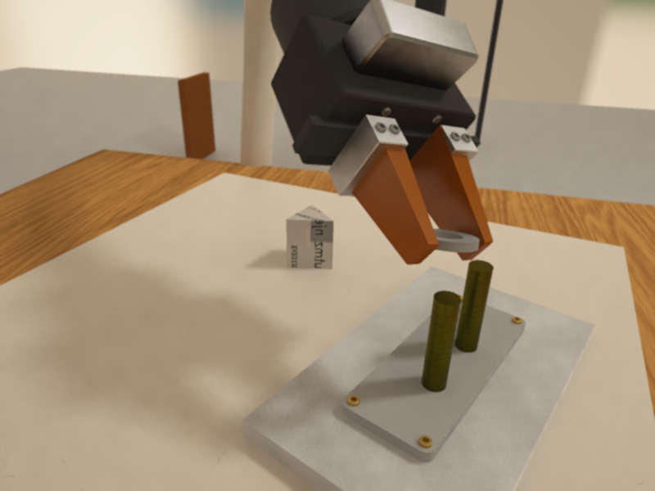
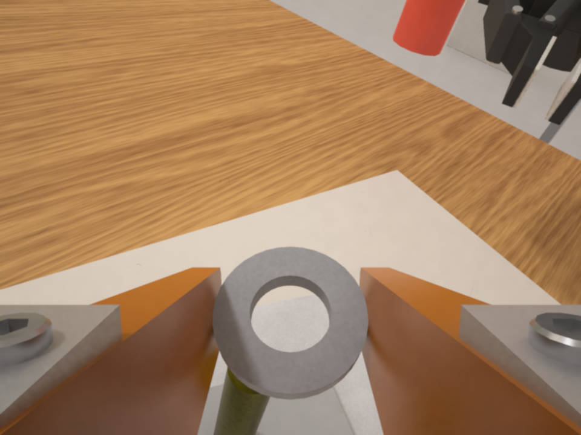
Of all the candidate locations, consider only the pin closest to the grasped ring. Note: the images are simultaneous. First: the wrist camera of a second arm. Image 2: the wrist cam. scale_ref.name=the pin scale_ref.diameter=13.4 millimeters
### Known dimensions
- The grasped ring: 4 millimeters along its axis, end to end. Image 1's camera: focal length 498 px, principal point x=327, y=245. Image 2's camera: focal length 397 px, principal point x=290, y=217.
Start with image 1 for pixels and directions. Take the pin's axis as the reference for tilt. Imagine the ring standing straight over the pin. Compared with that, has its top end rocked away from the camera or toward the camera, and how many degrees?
Away from the camera, 15 degrees.
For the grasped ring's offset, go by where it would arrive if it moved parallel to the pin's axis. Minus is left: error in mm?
-5.2 mm
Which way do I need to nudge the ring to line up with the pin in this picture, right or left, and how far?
Right, 5.2 mm
